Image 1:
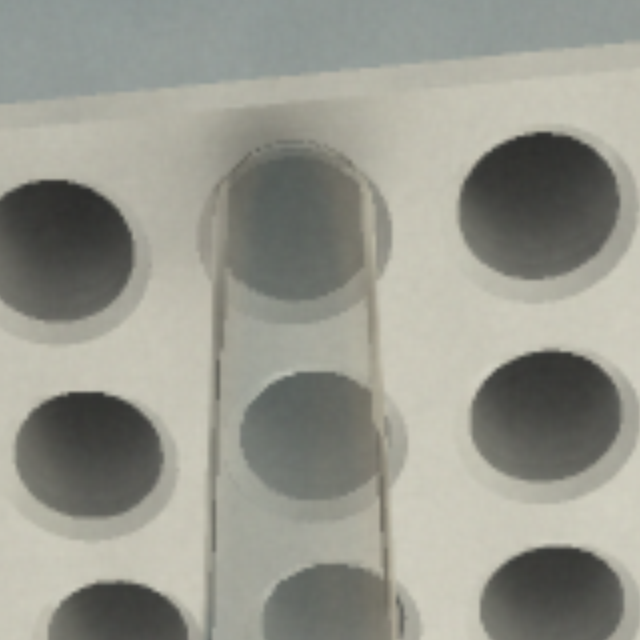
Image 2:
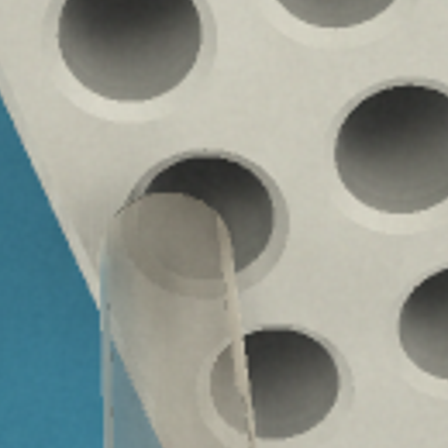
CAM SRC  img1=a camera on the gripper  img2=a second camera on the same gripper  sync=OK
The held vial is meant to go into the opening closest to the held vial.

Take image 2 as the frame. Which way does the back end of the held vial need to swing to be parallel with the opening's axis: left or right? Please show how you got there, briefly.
Tip at (165, 248)
30 mm back along its center line: (177, 405)
If it were straight, that would be at (160, 410)
The difference has a component of 16.7 px right
At about 11.22 px/mm, that's 16.7 / 11.22 = 1.5 mm
Its back end leans asin(1.5 / 30) = 3° that way, so its tip points left
Answer: left
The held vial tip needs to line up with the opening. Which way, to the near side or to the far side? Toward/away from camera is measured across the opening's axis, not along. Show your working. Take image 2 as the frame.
Image 2: tip at (165, 248), opening at (205, 226)
Image 1: tip at (294, 205), opening at (294, 238)
Let g be the gap along the axis, d the offset away from image 2's camera, and s the offset to the right in image 2
s ≈ -4.0 mm
In image 2 it looks 2.2 mm out along the axis: 0.46 g + 0.89 d + 0.02 s = 2.2
In image 1 it looks -2.7 mm out along the axis: 0.46 g - 0.26 d + 0.85 s = -2.7
Solving: g = 2.3 mm, d = 1.4 mm
Answer: near side
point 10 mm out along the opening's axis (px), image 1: (295, 294)
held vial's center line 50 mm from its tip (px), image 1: (299, 567)
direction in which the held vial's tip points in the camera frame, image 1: [0.03, -0.66, 0.75]
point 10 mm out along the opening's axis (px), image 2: (205, 275)
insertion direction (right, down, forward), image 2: [0.03, -0.62, 0.78]
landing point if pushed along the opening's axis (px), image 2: (165, 237)
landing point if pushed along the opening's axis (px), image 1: (293, 193)
